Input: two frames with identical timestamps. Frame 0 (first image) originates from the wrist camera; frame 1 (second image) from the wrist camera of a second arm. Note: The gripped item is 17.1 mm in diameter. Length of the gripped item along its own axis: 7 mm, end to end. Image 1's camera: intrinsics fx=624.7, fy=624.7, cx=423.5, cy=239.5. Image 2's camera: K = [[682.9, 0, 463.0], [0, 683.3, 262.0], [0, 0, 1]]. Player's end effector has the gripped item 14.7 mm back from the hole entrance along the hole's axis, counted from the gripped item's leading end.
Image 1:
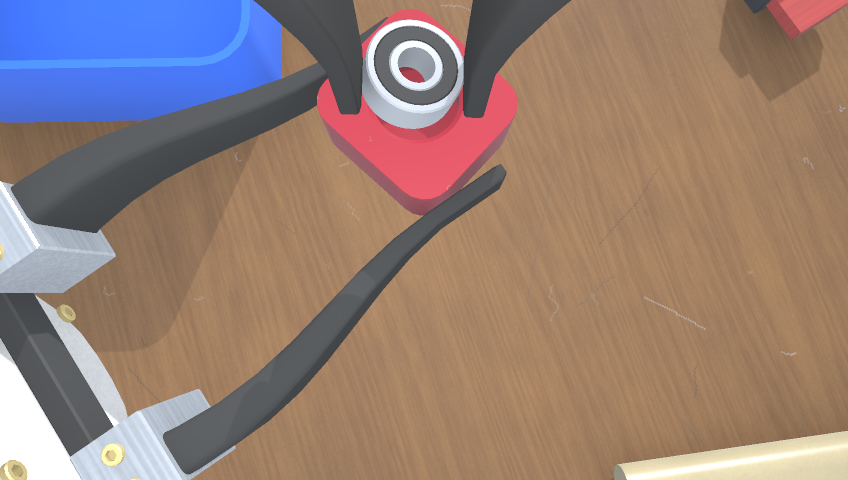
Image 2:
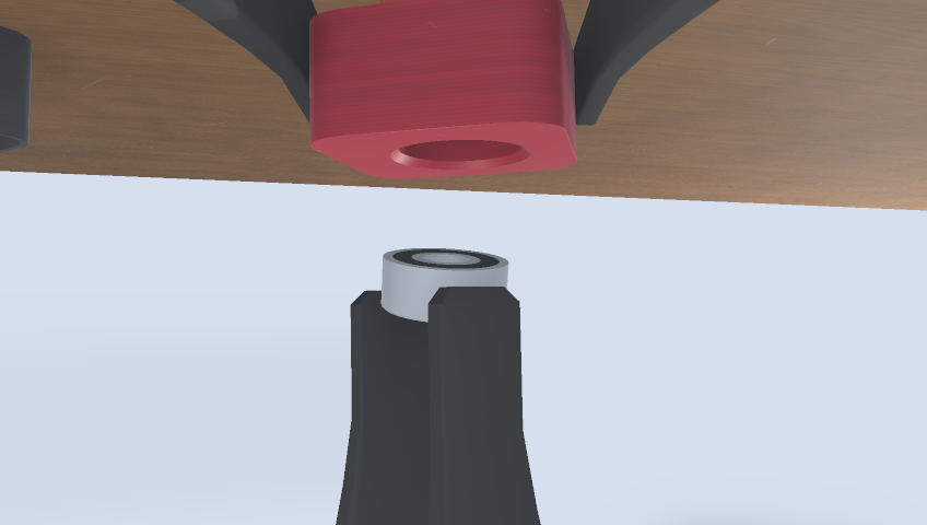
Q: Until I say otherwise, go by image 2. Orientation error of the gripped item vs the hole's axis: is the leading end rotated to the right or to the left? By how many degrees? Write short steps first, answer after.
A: Leading end at [446, 258]
10 mm back along its center line: [442, 329]
If it were straight, that would be at [447, 332]
The difference has a component of 5.4 px to the left
At about 7.29 px/mm, that's 5.4 / 7.29 = 0.7 mm
Its tail end leans asin(0.7 / 10) = 4° that way, so its leading end points to the right
=> 4° right
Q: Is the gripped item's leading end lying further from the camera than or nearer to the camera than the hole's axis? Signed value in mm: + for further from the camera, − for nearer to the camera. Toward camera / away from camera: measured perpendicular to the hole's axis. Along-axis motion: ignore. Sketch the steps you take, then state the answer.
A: Image 2: leading end at [446, 258], hole at [460, 156]
Image 1: leading end at [407, 83], hole at [415, 96]
Let g be the gap along the axis, d the offset away from image 2's camera, and s the offset to the right in image 2
s ≈ -2.3 mm
In image 2 it looks 13.7 mm out along the axis: 0.98 g + 0.21 d = 13.7
In image 1 it looks -1.4 mm across the axis (right is positive): 0.84 d - 0.54 s = -1.4
Solving: g = 14.7 mm, d = -3.1 mm
=> -3.1
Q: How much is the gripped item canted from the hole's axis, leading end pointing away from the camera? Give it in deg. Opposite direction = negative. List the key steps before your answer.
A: If it were straight, the gripped item would be seen about 87° from end-on
It's seen about 100° from end-on
Its tail end leans 100 - 87 = 13° further from the camera, so its leading end points nearer to the camera
=> -13
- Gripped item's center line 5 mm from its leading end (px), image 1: [414, 70]
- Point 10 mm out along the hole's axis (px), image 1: [415, 75]
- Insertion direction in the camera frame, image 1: [-0.01, 0.16, 0.99]
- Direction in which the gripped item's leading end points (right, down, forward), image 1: [-0.24, 0.22, 0.95]
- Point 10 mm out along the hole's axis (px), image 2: [462, 226]
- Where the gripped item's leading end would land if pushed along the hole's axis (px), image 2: [444, 151]
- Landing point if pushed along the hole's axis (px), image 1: [409, 113]
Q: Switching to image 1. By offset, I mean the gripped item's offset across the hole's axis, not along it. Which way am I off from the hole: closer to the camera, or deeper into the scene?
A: Closer to the camera.
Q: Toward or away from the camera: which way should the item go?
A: Away from the camera
